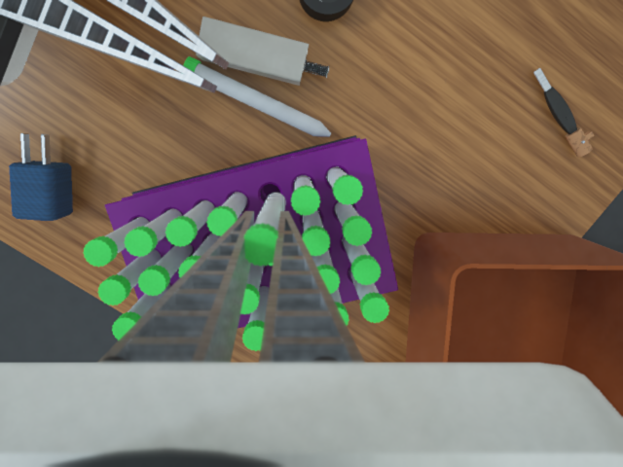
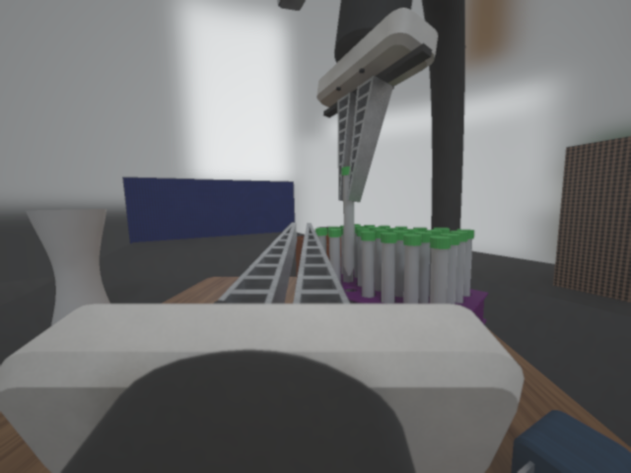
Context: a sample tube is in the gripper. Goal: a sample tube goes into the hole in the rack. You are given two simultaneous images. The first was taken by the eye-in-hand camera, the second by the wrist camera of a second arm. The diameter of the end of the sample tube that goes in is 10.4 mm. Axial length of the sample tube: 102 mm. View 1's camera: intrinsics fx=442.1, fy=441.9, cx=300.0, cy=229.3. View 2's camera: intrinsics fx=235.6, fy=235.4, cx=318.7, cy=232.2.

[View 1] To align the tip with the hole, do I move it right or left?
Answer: Left
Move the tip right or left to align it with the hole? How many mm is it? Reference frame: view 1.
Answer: 4 mm left
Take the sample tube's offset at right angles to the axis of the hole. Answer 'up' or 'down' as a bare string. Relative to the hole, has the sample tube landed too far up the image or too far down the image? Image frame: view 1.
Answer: down
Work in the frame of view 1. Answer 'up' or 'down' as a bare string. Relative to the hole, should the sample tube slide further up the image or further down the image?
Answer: up
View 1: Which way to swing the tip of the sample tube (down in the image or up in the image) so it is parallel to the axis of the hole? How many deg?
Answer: 0°
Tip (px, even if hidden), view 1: [276, 199]
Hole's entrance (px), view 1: [270, 194]
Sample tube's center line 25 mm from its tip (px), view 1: [274, 207]
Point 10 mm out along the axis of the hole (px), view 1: [269, 196]
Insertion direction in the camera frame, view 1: [-0.01, -0.22, 0.98]
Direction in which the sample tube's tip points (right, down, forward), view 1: [0.00, -0.22, 0.98]
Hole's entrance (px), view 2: [350, 289]
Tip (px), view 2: [349, 275]
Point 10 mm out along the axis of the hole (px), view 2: [350, 278]
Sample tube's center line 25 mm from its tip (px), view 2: [348, 250]
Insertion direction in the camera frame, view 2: [0.02, 0.99, 0.11]
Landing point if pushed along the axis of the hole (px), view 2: [349, 287]
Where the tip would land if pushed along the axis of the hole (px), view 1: [277, 196]
